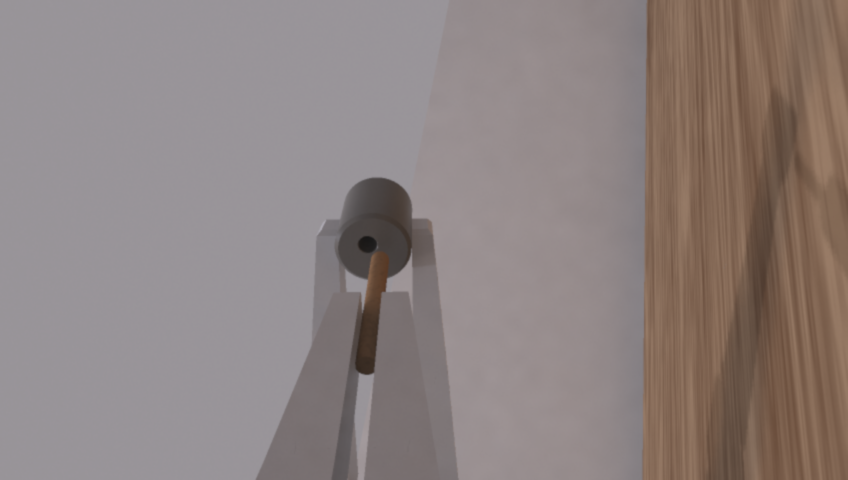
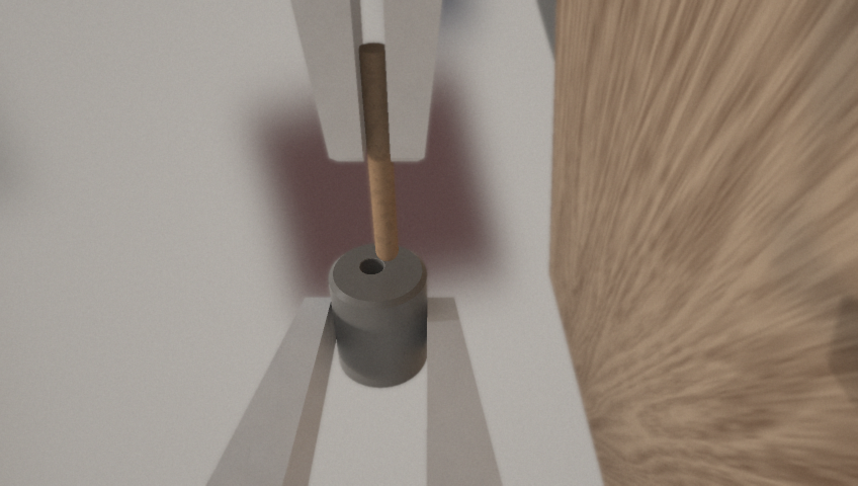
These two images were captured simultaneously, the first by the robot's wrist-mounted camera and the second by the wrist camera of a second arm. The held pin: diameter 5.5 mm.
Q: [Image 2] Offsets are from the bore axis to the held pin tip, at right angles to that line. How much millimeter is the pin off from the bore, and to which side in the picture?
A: 3.9 mm to the right
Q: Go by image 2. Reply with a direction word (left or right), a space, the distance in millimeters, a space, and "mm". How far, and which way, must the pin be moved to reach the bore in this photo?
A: left 3.9 mm
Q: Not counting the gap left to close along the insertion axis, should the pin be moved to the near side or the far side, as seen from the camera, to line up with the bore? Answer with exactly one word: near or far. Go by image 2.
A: far
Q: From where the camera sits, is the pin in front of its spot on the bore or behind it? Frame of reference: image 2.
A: in front
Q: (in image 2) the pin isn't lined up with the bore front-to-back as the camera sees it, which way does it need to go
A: back, away from the camera
